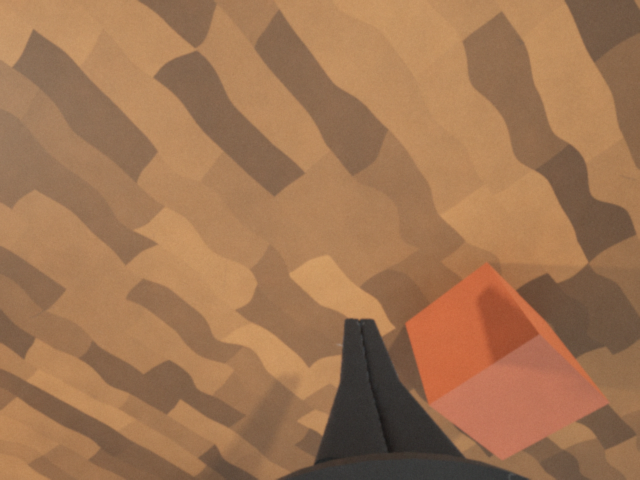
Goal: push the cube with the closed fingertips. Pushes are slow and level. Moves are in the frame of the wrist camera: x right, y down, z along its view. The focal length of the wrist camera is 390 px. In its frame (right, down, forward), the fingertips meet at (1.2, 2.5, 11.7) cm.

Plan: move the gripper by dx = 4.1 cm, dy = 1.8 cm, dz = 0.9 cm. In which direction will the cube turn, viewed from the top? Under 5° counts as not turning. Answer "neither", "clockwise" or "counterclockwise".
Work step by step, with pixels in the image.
The push goes from (359, 323) to (481, 373).
In the image, it goes mostly right.
The center of mass is at (494, 357). Projected to the push's height, it's at (508, 385).
The push's line passes through the center of mass.
Pushing right, through the center of mass, slides it with almost no turn.
Answer: neither

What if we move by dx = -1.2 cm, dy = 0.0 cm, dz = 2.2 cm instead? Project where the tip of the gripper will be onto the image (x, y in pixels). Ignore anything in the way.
(319, 310)
